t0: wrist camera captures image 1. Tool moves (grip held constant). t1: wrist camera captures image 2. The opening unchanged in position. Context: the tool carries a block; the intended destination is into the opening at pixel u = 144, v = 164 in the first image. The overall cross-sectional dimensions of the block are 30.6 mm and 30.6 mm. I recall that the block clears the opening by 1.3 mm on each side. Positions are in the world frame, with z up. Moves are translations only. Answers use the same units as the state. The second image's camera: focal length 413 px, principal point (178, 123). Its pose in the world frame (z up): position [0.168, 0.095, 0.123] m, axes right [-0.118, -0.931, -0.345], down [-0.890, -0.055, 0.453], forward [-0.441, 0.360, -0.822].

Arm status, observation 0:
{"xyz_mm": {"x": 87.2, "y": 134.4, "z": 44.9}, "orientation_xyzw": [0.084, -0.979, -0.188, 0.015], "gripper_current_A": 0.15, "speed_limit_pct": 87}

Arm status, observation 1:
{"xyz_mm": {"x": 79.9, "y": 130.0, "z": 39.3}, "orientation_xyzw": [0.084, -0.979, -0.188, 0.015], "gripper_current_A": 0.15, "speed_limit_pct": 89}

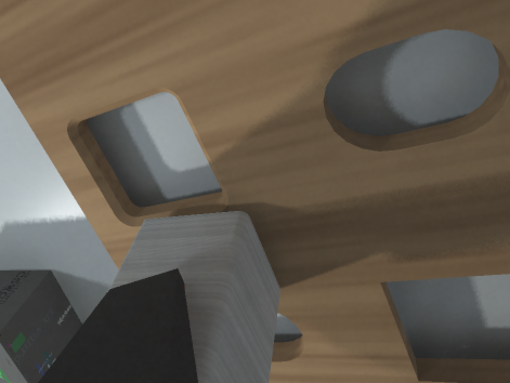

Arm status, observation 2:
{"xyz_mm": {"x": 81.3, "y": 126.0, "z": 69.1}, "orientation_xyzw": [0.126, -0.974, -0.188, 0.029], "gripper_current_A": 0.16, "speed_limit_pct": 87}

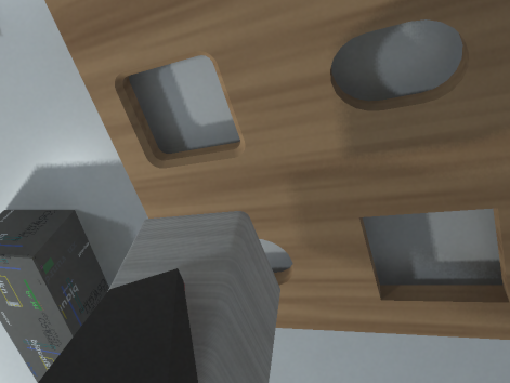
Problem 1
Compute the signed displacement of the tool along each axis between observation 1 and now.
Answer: {"x": 1.4, "y": -4.0, "z": 29.8}

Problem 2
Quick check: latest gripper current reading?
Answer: 0.16 A
